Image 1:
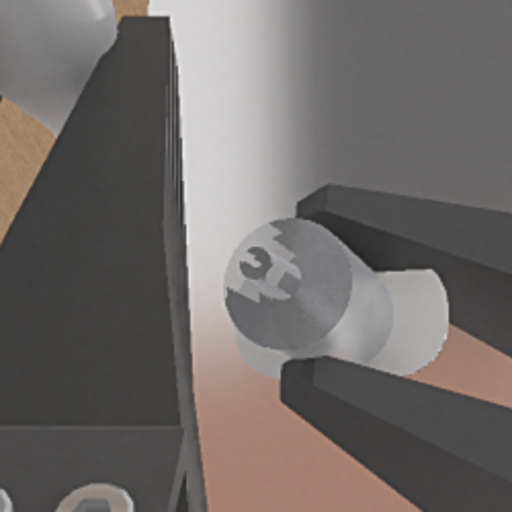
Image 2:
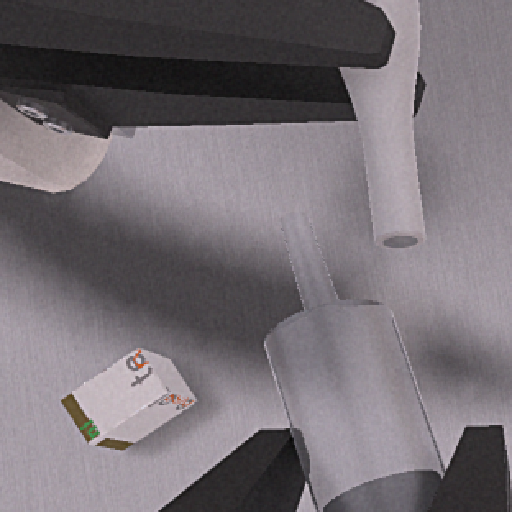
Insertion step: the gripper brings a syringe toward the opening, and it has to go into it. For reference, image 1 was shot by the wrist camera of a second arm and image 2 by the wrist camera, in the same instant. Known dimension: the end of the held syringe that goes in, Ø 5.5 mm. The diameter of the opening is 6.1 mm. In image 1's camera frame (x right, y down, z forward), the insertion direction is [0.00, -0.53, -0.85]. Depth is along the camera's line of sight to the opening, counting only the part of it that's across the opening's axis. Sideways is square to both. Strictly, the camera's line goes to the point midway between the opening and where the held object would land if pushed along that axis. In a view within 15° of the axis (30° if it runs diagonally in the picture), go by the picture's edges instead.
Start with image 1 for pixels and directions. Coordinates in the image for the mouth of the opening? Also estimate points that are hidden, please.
(122, 182)

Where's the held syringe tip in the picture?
(255, 263)

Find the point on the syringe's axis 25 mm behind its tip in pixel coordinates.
(295, 288)

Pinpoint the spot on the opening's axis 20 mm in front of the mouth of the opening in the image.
(152, 238)

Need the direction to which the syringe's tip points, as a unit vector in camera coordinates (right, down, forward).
[-0.09, -0.33, -0.94]

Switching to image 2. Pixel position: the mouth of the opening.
(400, 242)

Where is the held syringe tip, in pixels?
(293, 219)

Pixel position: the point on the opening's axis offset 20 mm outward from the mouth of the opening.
(414, 352)

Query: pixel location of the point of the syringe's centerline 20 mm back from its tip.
(330, 331)

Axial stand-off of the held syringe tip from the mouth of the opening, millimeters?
0.7 mm

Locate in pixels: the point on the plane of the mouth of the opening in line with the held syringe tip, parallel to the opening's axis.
(293, 215)

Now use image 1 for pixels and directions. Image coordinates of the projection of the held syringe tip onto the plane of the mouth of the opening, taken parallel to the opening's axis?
(254, 261)

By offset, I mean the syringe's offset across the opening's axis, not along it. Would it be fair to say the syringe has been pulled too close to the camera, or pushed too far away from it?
pulled

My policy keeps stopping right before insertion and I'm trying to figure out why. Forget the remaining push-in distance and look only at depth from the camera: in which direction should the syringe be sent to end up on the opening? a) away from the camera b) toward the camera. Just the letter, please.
a

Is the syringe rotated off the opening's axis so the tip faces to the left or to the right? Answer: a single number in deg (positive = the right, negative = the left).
-10

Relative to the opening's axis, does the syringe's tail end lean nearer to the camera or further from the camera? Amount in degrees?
Further, 9 degrees

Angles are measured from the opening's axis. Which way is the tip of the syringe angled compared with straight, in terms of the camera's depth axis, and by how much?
Toward the camera, 9°

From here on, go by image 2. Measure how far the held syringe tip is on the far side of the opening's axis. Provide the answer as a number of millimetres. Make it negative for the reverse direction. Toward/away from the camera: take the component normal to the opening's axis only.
-15.2

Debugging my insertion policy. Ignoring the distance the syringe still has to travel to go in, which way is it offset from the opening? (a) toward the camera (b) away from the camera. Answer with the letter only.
a
